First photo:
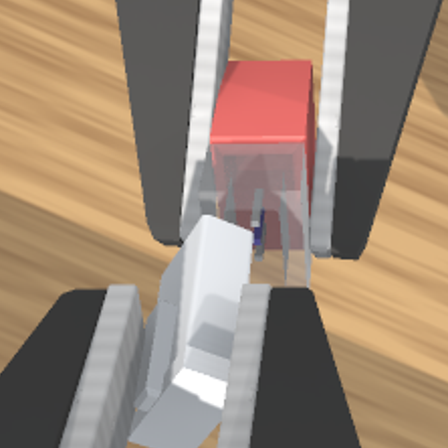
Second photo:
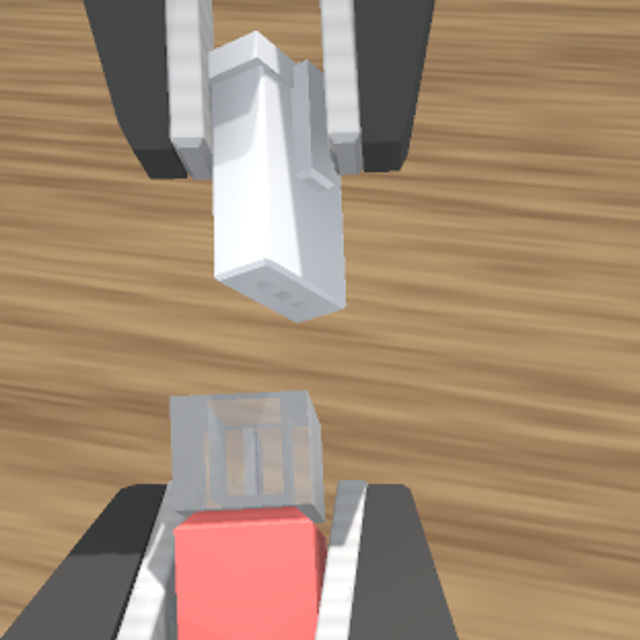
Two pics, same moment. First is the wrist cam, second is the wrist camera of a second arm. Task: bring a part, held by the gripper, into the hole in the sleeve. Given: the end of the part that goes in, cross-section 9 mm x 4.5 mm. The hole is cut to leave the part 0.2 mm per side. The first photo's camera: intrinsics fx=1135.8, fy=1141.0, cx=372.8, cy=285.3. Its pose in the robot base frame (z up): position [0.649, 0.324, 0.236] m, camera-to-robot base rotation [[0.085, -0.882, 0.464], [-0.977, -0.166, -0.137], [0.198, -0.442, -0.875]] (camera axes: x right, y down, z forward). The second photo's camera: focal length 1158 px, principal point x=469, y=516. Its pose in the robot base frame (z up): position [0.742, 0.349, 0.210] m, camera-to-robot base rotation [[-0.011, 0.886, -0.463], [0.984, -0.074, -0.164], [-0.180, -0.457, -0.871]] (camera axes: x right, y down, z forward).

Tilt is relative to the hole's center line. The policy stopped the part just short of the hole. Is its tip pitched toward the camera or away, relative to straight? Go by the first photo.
Its tip is pitched toward the camera.
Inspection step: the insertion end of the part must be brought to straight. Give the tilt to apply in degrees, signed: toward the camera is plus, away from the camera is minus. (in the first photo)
-8.2°
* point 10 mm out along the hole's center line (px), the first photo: x=245, y=327
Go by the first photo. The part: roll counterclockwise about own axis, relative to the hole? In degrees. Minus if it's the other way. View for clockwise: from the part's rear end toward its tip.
-31.6
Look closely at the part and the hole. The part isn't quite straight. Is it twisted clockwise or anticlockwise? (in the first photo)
clockwise
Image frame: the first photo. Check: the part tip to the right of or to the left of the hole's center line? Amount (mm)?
left, 4.1 mm
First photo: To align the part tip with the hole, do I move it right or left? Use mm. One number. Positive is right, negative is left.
4.1
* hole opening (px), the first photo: x=255, y=252
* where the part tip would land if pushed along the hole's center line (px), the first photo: x=215, y=204
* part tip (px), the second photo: x=282, y=295
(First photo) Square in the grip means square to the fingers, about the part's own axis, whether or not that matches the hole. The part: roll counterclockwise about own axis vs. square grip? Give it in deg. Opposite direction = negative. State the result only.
-31.6
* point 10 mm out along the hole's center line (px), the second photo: x=245, y=274
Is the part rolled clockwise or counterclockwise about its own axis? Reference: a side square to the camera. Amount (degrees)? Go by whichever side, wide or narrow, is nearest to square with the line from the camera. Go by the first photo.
clockwise, 19.5°
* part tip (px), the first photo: x=206, y=253
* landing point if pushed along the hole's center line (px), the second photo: x=287, y=395
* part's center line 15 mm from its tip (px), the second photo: x=276, y=98
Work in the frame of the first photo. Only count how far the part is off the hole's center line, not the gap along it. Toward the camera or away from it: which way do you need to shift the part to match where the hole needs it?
Away
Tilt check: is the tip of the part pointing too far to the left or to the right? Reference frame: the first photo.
left
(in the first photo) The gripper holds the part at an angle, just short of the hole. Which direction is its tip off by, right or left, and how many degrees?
Left, 1.8 degrees
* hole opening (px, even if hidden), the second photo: x=251, y=412
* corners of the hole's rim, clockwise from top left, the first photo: x=223, y=210, x=279, y=209, x=285, y=291, x=233, y=292
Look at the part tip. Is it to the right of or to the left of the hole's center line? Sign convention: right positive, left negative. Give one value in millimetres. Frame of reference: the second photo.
2.5
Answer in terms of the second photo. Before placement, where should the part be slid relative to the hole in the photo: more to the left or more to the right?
It should be slid more to the left.
